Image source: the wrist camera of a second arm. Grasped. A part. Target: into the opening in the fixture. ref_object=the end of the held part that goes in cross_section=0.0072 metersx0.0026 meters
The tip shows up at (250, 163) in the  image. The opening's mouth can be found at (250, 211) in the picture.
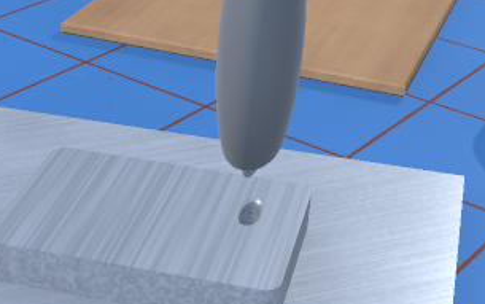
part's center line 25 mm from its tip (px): (261, 31)
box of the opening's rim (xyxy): [238, 200, 261, 224]
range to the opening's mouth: 17.9 cm
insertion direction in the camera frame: [-0.03, 0.83, 0.56]
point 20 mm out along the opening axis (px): (259, 102)

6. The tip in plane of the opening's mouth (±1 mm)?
no
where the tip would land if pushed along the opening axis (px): (246, 219)

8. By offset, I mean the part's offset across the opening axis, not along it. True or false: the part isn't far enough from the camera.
True

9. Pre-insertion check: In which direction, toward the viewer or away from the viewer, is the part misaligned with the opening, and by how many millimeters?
Toward the viewer, 2.7 mm

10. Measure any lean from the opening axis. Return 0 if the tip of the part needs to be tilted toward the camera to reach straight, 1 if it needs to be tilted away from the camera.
0
